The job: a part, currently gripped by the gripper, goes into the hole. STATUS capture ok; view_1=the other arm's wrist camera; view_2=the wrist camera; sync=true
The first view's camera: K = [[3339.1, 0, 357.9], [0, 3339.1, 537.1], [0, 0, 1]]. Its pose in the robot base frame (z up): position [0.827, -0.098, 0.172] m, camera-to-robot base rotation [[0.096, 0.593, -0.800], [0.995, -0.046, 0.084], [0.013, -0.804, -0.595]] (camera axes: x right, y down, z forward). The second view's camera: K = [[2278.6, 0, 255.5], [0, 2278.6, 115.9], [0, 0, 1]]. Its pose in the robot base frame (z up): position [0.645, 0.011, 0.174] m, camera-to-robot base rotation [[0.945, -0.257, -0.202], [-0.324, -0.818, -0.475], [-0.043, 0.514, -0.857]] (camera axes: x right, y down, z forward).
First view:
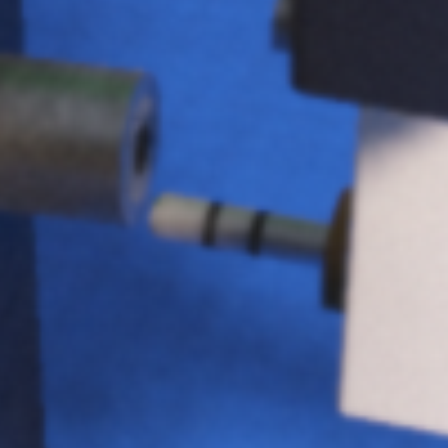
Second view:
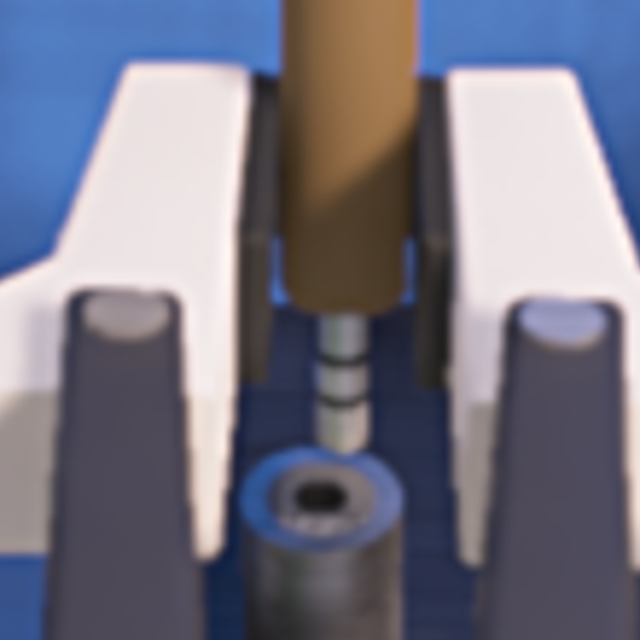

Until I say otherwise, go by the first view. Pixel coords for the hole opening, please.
(141, 149)
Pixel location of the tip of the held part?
(154, 214)
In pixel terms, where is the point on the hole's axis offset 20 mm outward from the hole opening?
(403, 181)
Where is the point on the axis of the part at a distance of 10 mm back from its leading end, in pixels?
(283, 238)
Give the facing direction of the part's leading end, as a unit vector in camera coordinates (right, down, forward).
[-0.97, -0.19, 0.14]
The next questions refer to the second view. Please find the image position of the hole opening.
(321, 497)
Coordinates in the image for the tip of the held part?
(341, 443)
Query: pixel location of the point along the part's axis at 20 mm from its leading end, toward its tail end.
(345, 209)
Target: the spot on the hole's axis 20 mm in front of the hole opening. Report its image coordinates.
(320, 271)
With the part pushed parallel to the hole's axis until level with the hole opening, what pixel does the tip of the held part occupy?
(341, 457)
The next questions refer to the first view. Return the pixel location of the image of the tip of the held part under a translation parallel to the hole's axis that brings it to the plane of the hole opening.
(137, 212)
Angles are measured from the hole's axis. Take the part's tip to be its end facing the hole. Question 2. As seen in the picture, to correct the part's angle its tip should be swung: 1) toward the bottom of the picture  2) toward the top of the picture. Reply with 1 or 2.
1
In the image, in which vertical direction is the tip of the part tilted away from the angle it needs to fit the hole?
Up
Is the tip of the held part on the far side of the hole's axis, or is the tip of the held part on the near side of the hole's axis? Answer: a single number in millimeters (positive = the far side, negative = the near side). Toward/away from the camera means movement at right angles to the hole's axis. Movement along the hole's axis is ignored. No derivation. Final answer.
1.2
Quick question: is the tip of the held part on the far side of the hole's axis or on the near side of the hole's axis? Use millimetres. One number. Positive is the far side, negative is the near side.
1.2
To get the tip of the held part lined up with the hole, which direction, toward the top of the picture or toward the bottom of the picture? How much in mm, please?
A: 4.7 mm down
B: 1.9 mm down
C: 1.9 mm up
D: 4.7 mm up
D
